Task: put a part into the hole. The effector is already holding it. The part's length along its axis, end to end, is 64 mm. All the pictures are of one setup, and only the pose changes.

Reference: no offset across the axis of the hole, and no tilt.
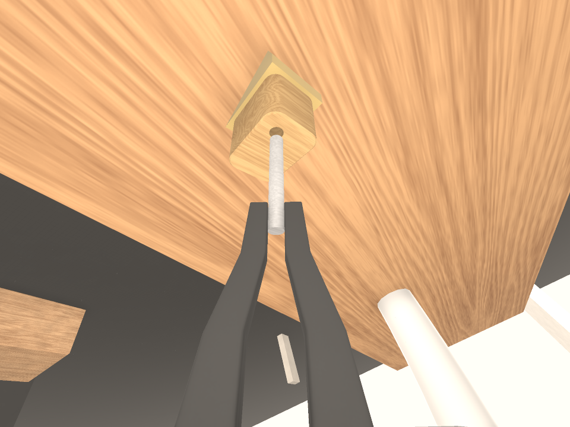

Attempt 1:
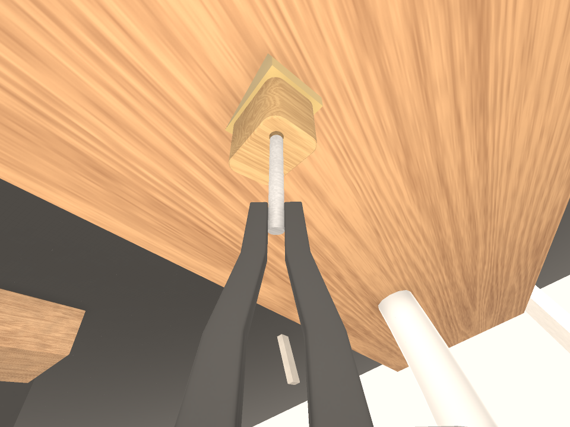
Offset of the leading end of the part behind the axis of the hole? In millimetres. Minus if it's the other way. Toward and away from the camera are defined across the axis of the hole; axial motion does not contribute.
0
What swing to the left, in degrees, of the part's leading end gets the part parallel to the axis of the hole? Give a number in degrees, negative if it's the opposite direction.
0
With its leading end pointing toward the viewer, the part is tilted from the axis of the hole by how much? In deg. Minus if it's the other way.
0
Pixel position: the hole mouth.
[276, 137]
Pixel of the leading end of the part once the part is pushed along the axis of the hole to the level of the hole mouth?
[276, 136]
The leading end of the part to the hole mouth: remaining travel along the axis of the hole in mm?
3 mm

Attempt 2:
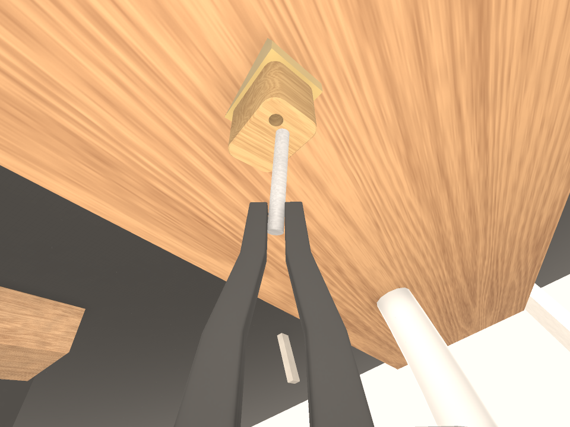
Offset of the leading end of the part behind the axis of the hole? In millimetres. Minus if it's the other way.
0
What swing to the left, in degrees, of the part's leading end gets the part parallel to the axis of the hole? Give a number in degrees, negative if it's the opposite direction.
+4
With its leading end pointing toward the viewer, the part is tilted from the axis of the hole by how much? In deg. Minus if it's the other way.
+6
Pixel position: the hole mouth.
[276, 120]
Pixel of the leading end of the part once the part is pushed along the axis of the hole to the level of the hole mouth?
[282, 120]
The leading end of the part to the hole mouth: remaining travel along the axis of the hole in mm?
12 mm

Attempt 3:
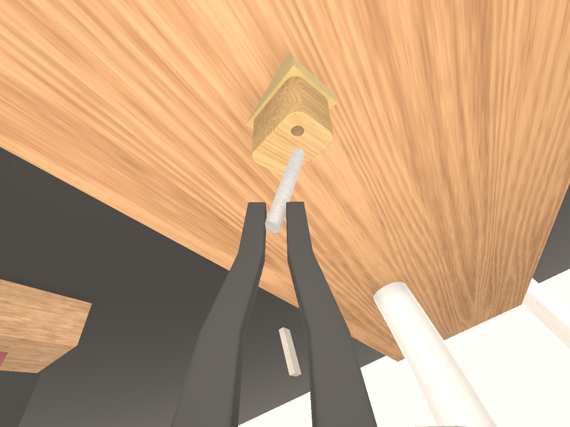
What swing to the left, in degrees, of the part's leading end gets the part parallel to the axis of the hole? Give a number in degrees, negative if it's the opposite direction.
+13
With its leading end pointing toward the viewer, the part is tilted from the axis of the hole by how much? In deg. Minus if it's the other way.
-13
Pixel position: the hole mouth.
[297, 131]
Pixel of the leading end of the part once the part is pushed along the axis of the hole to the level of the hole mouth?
[297, 131]
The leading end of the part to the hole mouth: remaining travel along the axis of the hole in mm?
21 mm

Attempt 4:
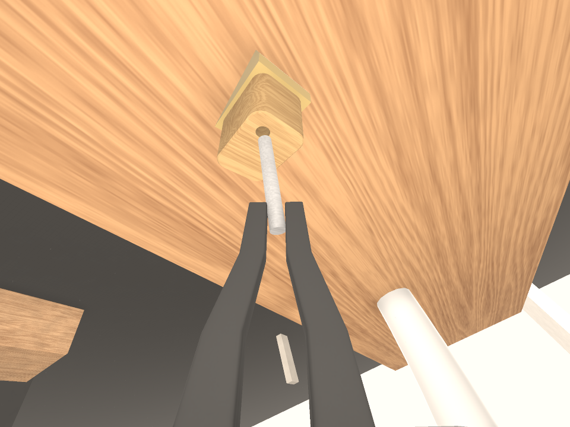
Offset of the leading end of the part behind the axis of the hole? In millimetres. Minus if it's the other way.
0
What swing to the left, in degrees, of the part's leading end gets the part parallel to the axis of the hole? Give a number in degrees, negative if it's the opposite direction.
-7
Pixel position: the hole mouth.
[262, 132]
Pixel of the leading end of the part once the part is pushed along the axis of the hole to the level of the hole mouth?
[265, 132]
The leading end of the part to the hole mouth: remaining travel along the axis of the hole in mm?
7 mm

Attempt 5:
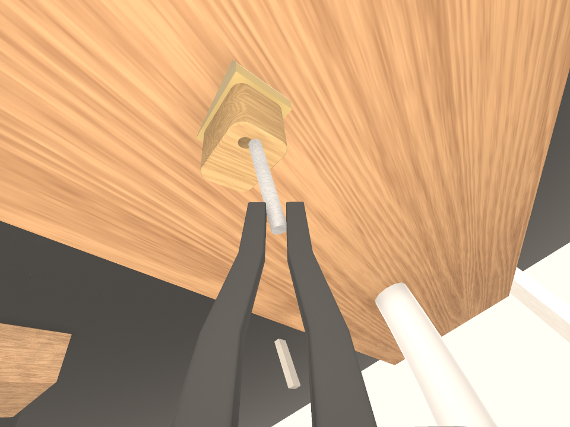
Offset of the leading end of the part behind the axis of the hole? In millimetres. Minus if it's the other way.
0
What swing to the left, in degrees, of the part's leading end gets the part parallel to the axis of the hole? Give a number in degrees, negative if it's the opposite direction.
-9
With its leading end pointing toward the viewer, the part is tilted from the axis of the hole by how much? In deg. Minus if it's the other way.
-2
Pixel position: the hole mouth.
[245, 143]
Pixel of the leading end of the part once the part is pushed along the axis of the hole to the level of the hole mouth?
[254, 143]
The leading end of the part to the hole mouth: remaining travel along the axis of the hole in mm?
1 mm

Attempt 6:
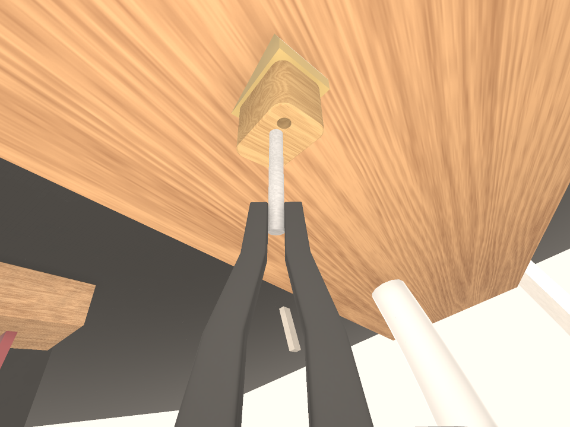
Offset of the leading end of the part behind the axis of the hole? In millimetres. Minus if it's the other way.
-3
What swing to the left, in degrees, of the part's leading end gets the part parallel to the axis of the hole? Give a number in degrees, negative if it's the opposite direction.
0
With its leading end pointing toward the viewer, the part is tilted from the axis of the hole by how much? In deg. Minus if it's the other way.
0
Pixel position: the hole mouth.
[284, 123]
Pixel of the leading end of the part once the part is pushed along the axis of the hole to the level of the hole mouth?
[276, 119]
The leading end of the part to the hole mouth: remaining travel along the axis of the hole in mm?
12 mm

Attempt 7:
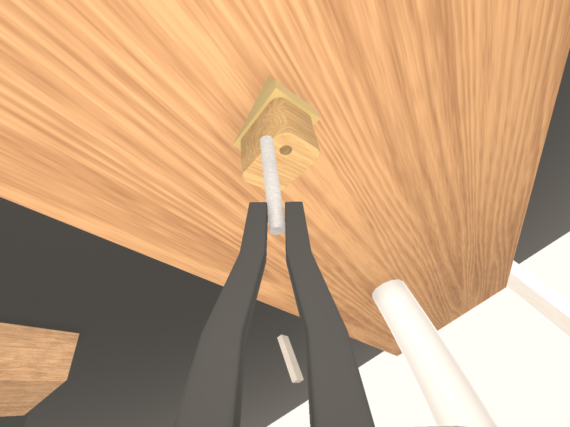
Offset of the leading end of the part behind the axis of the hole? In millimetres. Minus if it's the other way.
-21
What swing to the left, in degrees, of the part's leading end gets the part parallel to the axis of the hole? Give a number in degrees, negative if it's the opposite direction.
0
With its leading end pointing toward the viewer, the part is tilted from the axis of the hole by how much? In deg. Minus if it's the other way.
0
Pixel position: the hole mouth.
[285, 150]
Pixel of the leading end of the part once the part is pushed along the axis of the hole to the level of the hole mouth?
[265, 128]
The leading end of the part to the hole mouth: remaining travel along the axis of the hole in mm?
11 mm
